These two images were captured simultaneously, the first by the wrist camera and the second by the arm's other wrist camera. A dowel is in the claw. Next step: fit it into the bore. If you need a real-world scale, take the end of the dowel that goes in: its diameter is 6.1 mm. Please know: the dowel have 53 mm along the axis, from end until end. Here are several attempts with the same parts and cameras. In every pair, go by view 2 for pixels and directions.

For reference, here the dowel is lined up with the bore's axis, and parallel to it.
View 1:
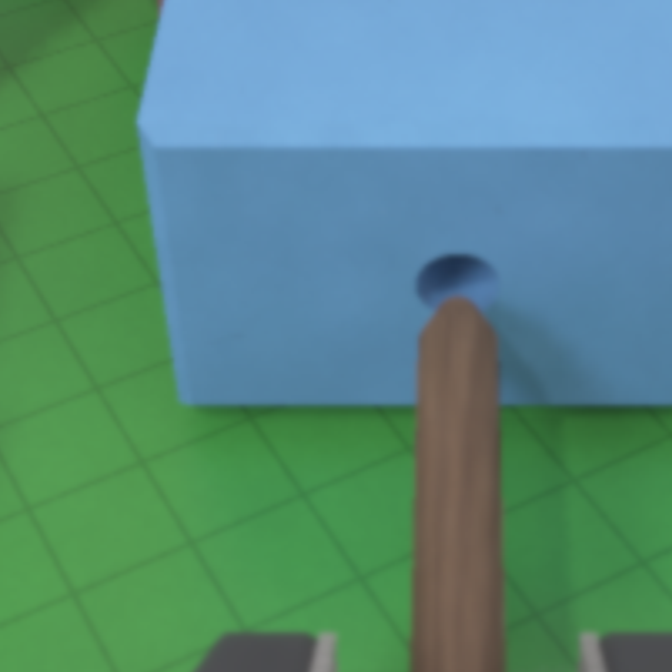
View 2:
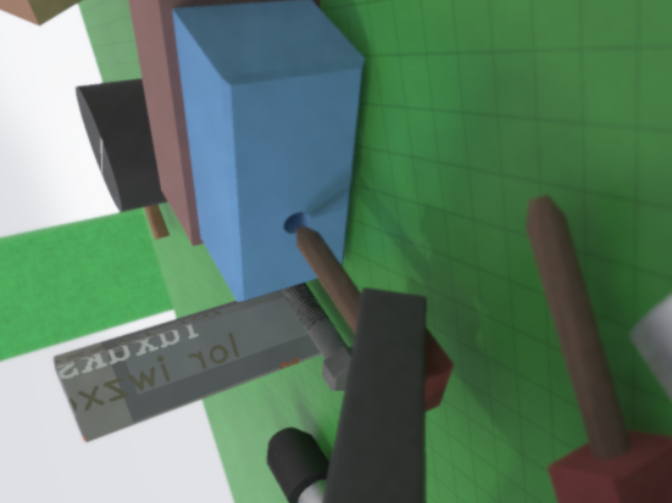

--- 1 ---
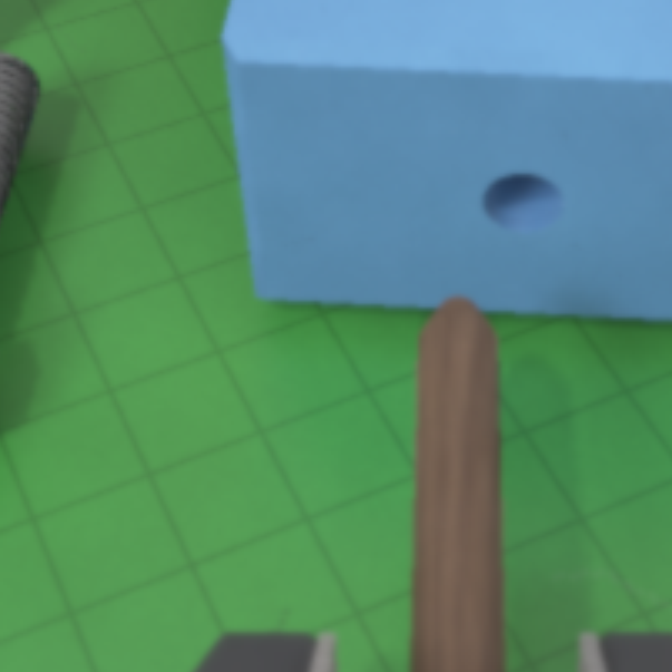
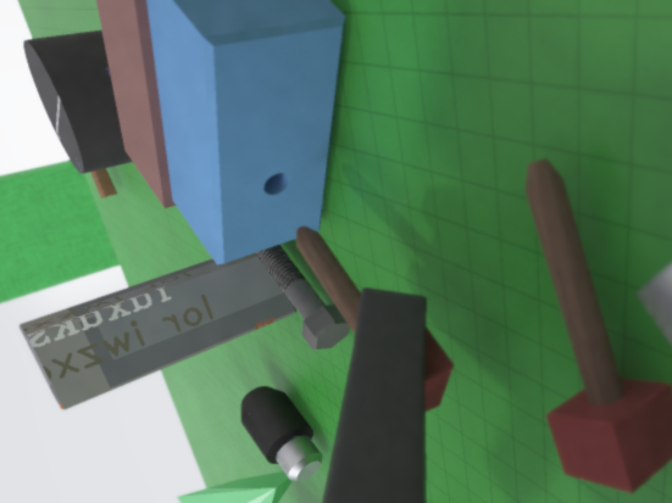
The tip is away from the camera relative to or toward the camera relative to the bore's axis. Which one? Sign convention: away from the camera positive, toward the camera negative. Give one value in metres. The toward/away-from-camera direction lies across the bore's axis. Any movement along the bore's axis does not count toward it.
0.004

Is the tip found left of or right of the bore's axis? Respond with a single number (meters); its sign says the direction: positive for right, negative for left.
-0.002

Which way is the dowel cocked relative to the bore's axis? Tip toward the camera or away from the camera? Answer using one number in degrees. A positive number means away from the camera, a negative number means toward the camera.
6
